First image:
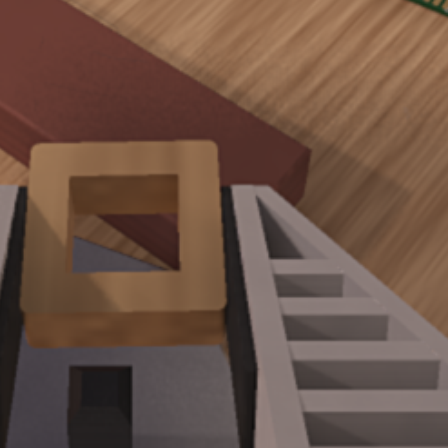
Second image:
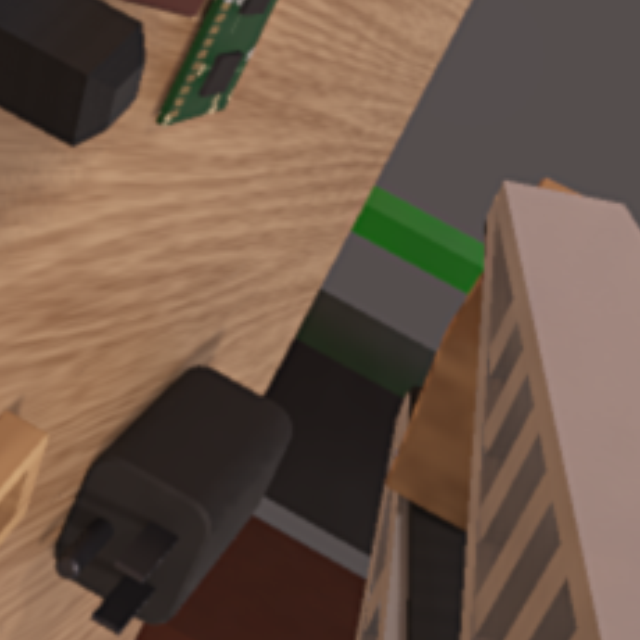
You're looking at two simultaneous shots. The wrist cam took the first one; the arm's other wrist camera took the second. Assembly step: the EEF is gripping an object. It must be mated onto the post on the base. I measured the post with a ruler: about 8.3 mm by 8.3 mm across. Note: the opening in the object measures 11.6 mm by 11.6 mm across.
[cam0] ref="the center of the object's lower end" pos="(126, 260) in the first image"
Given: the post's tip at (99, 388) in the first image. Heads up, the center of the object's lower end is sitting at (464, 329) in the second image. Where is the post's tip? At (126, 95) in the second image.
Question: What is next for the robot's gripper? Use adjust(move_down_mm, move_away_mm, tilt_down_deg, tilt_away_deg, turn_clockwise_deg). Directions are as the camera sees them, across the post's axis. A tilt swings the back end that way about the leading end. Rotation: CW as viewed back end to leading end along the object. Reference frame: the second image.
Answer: adjust(-3.5, -1.6, 1, 2, 0)
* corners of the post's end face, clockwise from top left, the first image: (82, 371), (118, 371), (117, 406), (80, 406)
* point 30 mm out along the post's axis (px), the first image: (94, 264)
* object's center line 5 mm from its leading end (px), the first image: (124, 235)
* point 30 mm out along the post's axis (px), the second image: (447, 269)
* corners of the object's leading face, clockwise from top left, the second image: (546, 171), (480, 330), (381, 490), (445, 328)
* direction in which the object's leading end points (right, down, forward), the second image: [-0.88, -0.45, 0.15]
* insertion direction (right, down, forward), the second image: [-0.88, -0.46, 0.12]
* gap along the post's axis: 33 mm
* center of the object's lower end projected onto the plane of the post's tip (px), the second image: (109, 135)
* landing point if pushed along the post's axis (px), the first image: (127, 400)
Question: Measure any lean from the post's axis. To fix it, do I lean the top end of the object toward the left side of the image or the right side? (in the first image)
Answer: Right side
